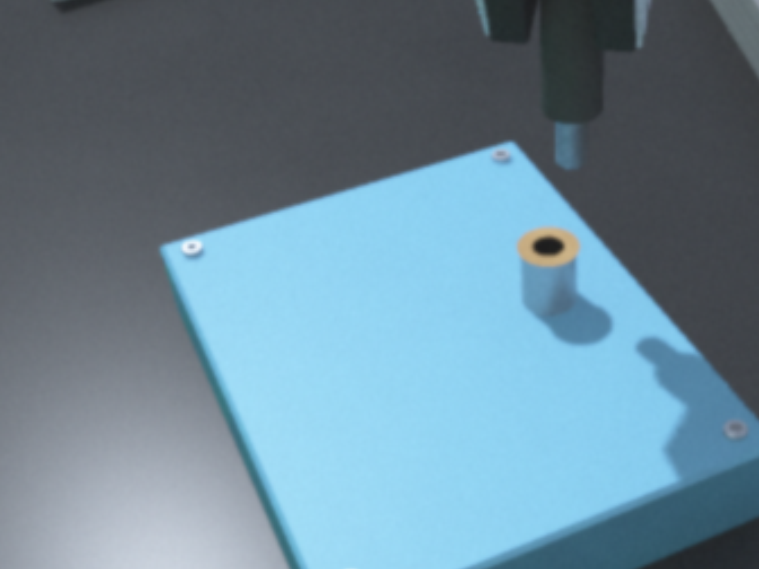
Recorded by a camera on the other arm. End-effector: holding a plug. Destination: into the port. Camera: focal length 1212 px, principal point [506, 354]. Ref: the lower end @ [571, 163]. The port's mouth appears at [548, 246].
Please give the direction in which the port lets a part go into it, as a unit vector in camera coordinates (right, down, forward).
[0.03, 0.72, 0.69]
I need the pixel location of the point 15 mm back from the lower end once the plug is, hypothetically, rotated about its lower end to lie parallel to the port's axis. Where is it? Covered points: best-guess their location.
[572, 86]
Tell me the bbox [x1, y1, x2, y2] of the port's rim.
[531, 236, 564, 256]
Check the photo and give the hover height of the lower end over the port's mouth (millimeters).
15.3 mm
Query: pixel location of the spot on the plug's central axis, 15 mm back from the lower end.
[572, 86]
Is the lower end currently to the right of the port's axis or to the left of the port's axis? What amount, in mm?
right, 4.1 mm
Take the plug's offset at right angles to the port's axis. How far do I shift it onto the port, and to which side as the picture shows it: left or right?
4.1 mm to the left
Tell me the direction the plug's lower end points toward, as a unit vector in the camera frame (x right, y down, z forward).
[0.03, 0.72, 0.69]
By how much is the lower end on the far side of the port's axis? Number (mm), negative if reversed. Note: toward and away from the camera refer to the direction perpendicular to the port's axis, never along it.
3.5
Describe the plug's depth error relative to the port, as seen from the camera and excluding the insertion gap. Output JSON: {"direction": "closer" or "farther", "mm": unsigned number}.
{"direction": "farther", "mm": 3.5}
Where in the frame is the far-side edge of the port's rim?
[548, 236]
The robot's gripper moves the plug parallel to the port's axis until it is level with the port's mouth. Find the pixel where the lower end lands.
[571, 234]
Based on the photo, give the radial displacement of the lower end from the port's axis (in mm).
5.4 mm
